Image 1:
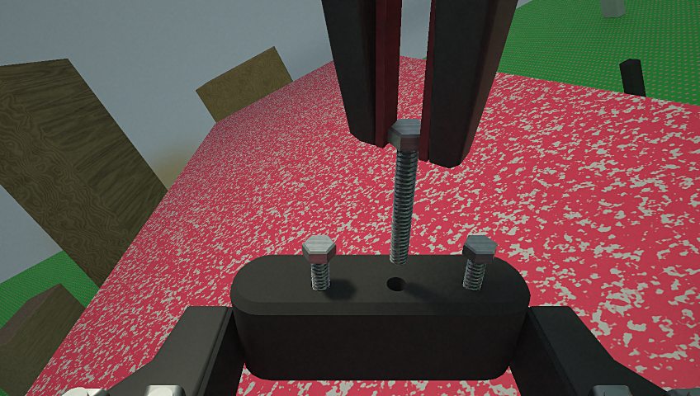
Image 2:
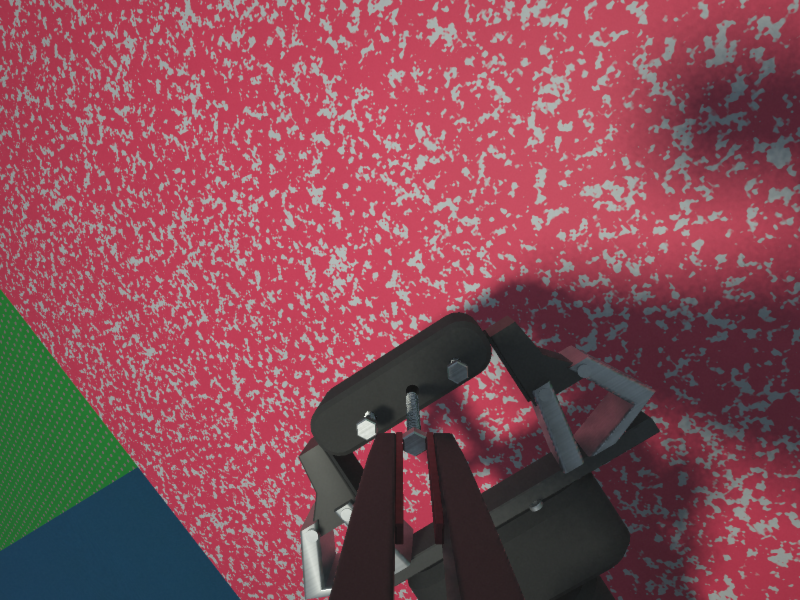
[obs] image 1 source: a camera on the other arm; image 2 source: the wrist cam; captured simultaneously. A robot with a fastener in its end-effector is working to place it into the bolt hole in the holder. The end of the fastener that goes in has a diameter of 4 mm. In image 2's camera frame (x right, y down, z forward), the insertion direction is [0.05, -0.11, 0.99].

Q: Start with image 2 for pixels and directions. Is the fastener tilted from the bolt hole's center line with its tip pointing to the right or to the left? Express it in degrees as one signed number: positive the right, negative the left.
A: -3
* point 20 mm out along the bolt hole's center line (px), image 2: (411, 410)
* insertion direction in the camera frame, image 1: [0.00, 0.85, 0.52]
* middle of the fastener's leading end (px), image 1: (398, 259)
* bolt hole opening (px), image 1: (396, 284)
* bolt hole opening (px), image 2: (412, 391)

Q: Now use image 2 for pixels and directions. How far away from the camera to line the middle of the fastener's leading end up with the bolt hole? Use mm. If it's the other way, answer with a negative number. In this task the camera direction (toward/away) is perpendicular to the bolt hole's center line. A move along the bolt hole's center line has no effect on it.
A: 0
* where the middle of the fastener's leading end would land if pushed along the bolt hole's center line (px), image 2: (412, 391)
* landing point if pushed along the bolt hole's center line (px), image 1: (396, 284)

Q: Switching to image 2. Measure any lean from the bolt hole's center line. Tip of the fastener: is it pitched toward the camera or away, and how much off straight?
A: Toward, 5°

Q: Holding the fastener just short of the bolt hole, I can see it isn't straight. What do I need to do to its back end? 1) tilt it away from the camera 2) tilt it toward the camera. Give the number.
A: 2
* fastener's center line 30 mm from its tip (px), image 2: (414, 441)
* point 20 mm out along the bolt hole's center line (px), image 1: (402, 209)
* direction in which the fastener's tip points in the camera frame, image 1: [0.02, 0.79, 0.61]
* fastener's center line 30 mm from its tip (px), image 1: (408, 136)
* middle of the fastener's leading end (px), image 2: (412, 397)

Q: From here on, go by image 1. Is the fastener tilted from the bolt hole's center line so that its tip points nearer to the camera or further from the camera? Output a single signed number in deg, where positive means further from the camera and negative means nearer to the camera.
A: 6

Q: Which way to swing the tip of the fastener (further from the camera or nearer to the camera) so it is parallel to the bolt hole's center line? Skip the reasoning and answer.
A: nearer
